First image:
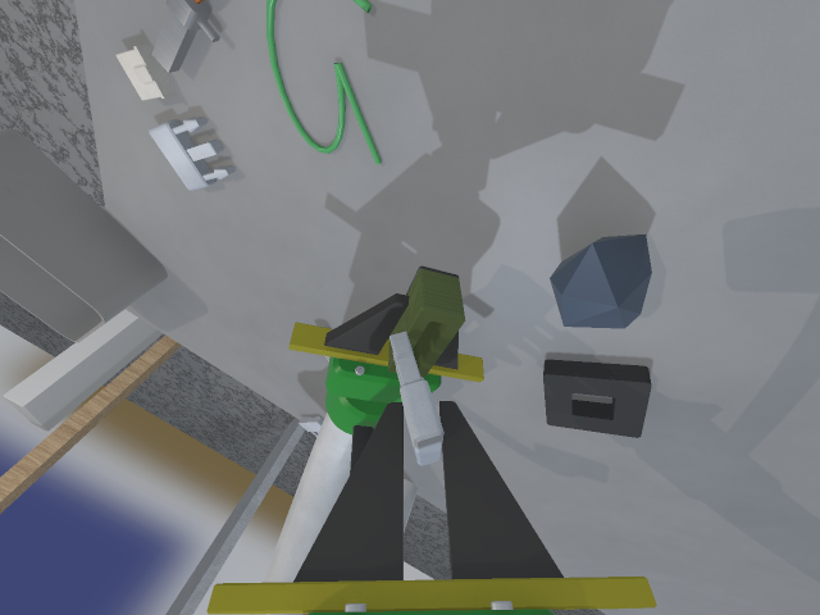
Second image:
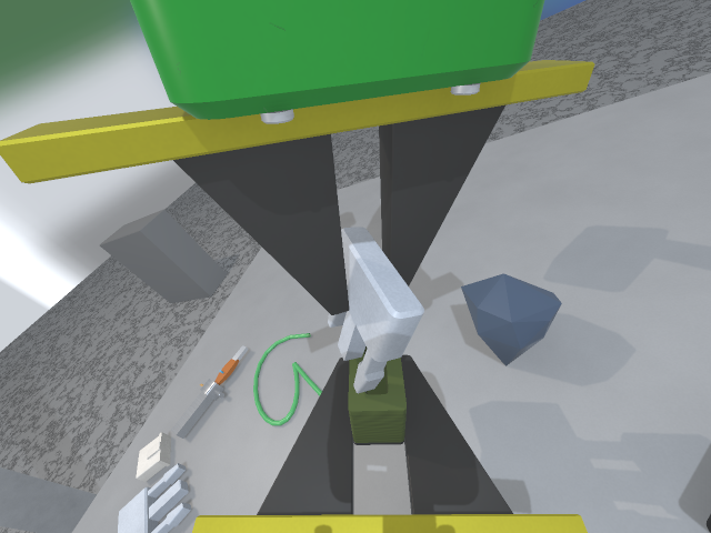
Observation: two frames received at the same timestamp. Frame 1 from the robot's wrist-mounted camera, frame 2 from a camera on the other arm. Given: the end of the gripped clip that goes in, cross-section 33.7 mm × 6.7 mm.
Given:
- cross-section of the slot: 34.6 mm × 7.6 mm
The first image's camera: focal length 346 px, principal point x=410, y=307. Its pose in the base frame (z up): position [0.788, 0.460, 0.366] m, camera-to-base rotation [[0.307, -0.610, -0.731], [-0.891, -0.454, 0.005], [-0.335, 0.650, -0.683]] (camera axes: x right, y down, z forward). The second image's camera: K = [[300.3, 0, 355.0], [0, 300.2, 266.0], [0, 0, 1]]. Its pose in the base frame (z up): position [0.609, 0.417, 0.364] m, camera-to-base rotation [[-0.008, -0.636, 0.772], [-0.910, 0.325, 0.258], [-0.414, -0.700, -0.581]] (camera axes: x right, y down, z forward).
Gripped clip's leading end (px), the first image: x=400, y=352
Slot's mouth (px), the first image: x=423, y=347
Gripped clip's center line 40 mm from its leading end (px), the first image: x=430, y=451
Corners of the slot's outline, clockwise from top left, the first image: x=429, y=320, x=448, y=324, x=417, y=370, x=401, y=367
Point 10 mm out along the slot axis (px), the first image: x=424, y=368
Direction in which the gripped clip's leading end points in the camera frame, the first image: [-0.26, -0.78, 0.57]
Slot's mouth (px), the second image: x=374, y=349
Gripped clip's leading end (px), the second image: x=349, y=351
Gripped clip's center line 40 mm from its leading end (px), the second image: x=377, y=263
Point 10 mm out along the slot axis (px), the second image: x=373, y=331
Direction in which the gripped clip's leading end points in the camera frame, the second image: [-0.20, 0.77, 0.60]
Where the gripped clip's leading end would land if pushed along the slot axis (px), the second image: x=349, y=356
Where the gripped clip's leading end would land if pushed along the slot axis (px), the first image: x=401, y=347
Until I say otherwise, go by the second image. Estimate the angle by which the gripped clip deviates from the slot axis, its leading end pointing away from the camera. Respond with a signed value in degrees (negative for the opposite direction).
1.3
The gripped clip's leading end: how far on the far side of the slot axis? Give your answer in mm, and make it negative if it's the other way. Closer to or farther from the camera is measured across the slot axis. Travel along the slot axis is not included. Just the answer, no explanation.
-2.0
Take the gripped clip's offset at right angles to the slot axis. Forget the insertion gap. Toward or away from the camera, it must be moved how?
Away from the camera
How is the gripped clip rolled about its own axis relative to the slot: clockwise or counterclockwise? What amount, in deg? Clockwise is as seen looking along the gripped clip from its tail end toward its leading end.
Counterclockwise, 23.0°
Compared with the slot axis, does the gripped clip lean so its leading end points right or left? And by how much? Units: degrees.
Left, 15.6°
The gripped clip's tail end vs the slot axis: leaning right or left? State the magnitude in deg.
Right, 15.6°
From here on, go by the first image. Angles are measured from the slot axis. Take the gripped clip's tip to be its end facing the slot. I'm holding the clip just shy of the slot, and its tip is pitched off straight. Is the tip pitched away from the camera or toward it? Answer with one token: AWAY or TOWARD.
TOWARD
